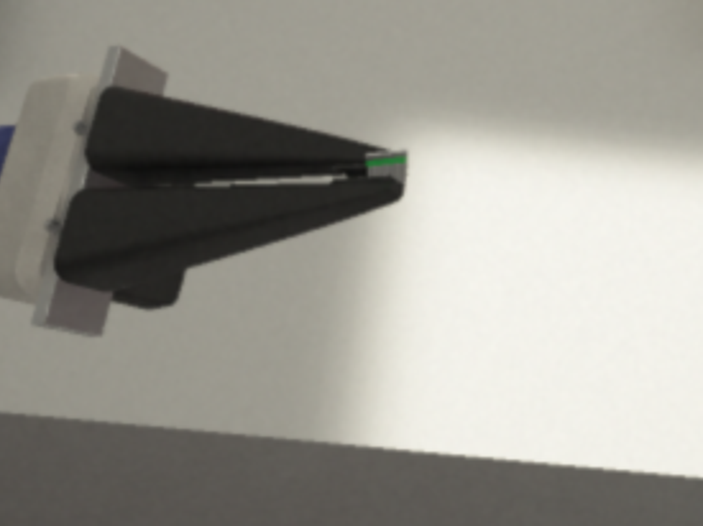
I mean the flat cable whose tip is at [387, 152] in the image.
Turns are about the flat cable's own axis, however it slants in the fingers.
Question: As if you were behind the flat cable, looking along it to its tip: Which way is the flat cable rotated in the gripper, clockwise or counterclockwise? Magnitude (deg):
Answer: clockwise, 15°
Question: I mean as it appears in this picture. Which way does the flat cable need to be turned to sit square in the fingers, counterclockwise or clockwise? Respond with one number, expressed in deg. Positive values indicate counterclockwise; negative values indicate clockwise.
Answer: -15
